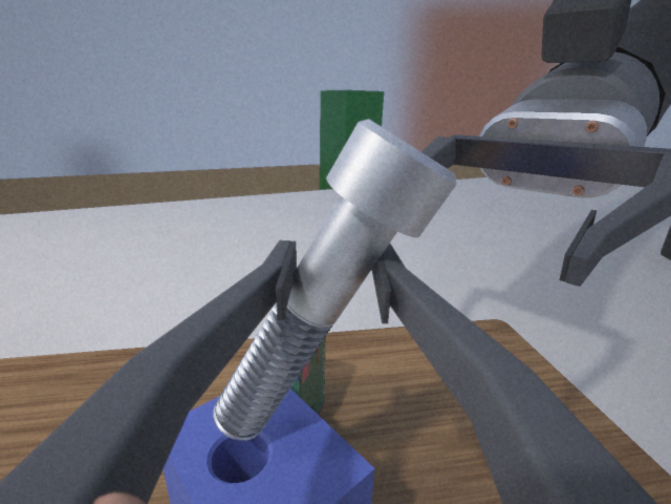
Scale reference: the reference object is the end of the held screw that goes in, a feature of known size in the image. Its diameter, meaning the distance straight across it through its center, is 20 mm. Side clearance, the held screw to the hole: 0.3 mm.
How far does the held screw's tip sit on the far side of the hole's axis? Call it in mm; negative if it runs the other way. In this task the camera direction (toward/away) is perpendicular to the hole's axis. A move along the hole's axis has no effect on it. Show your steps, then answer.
Tip at [238, 417], hole at [240, 453]
Gap along the axis ≈ 10.9 mm
Pushed straight in, it lands at [240, 439]
Its miss has a component of 14.0 px farther from the camera
Scale that way ≈ 2.25 px/mm
Offset = 14.0 / 2.25 = 6.2 mm
=> 6.2
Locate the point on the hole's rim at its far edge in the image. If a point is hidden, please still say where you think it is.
[238, 431]
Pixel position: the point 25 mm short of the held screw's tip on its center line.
[268, 370]
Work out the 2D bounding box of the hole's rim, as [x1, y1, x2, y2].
[210, 430, 268, 480]
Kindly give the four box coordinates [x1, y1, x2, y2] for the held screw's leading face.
[214, 397, 260, 440]
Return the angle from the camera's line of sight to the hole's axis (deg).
40
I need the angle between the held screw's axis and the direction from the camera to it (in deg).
44
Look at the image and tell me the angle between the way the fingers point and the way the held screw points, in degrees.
90
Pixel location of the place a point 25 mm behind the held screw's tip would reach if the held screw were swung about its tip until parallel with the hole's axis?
[232, 362]
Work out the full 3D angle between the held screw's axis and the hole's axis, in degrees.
29
